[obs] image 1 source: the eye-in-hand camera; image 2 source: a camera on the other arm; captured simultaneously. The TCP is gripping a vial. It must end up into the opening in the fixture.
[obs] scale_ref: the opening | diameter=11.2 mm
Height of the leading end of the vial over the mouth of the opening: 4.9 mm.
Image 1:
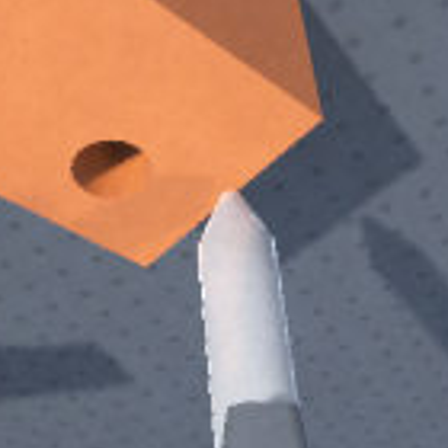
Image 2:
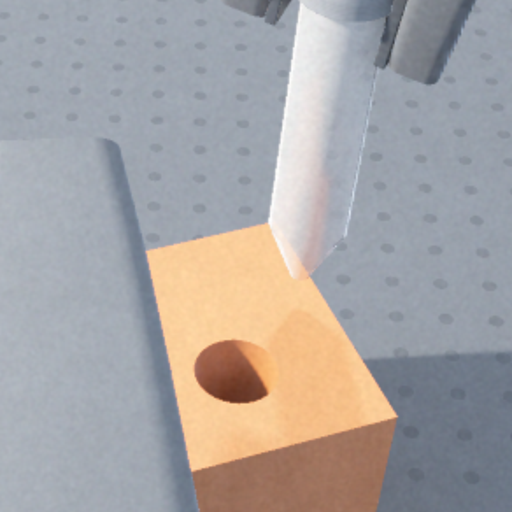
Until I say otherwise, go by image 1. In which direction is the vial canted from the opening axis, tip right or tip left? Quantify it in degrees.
0°
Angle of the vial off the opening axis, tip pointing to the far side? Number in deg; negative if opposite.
-1
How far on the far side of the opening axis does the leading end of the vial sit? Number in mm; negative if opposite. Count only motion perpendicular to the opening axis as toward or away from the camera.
+1.4
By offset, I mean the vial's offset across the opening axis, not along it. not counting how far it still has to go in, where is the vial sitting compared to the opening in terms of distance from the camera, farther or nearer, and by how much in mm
farther, 1.4 mm
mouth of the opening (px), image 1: [112, 170]
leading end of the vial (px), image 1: [230, 196]
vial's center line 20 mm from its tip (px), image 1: [244, 312]
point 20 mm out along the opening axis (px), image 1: [112, 281]
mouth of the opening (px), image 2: [236, 371]
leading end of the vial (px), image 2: [299, 273]
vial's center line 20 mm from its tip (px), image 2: [318, 162]
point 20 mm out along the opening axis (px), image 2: [248, 262]
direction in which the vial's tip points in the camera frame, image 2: [-0.01, 0.74, 0.68]
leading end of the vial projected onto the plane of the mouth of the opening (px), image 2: [296, 298]
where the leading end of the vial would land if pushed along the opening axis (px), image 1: [227, 172]
